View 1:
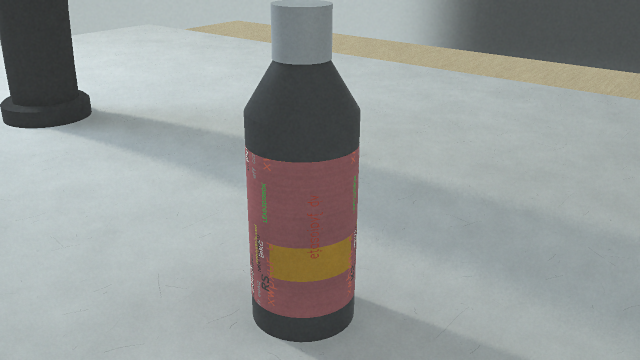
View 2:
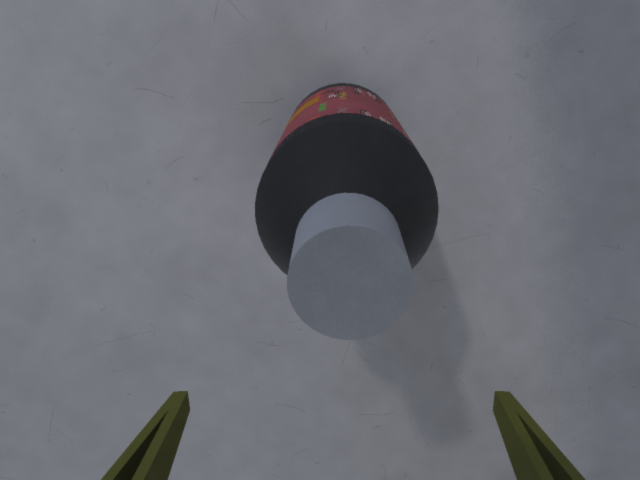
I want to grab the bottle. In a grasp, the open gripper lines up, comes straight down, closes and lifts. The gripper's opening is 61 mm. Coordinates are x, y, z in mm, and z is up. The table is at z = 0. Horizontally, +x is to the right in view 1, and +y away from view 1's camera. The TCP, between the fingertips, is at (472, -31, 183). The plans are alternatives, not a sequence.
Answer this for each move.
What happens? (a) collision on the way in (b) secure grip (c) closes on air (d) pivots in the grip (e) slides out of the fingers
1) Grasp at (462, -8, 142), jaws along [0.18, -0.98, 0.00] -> b
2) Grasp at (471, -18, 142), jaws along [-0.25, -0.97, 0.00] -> b
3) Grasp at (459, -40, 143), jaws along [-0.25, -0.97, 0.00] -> a
